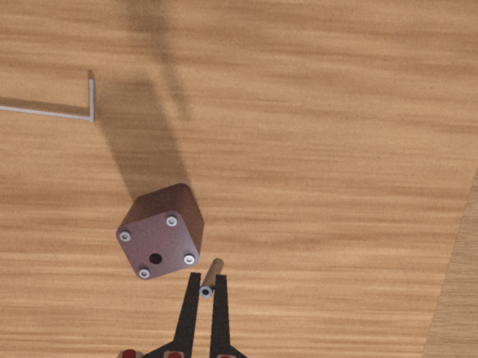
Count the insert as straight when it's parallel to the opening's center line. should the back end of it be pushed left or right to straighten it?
right
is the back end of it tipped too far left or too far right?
left
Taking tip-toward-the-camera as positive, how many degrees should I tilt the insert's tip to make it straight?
4.0 degrees
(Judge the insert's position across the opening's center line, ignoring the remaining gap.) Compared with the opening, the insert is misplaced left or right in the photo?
Right
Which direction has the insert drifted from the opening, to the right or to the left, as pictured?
It has drifted to the right.
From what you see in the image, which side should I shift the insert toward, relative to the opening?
The left
